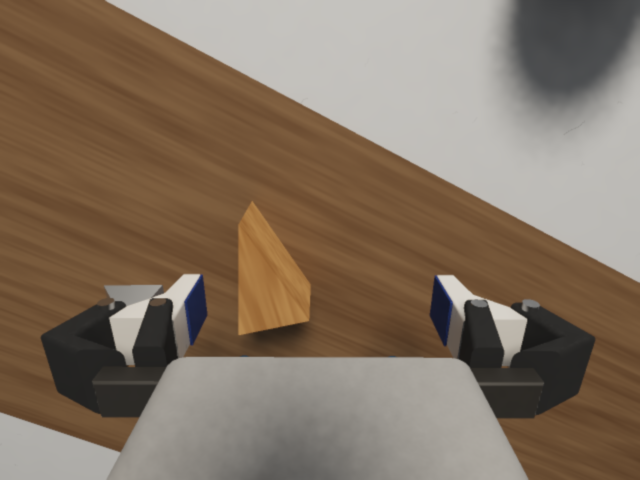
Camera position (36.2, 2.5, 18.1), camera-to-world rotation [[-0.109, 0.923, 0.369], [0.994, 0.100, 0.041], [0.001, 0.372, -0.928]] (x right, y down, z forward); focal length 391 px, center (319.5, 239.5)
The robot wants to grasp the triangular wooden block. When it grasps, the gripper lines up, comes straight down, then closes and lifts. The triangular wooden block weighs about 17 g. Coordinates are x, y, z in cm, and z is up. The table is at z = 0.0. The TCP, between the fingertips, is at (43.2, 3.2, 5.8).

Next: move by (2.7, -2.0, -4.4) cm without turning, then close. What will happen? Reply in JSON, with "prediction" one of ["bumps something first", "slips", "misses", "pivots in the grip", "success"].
{"prediction": "success"}

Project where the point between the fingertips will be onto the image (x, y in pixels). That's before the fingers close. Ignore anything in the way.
(272, 294)
